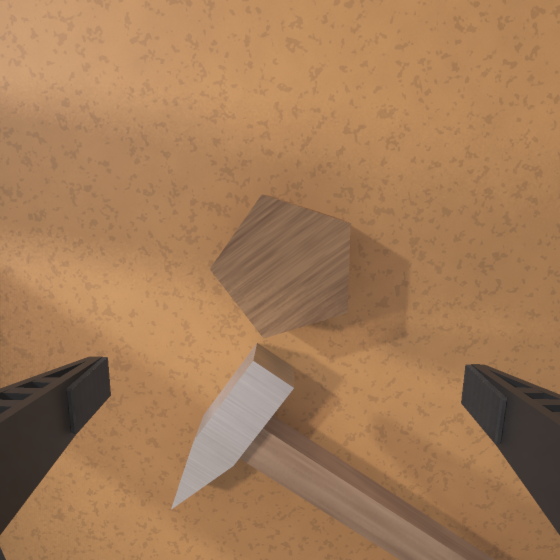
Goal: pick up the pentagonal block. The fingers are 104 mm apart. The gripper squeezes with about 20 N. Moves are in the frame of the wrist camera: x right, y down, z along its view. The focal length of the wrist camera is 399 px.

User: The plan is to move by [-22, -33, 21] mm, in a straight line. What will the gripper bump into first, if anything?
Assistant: Nothing

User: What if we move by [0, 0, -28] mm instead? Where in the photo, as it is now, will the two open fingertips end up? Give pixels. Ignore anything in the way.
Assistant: [57, 406] and [520, 416]

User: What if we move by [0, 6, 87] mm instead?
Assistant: [181, 346] and [384, 350]
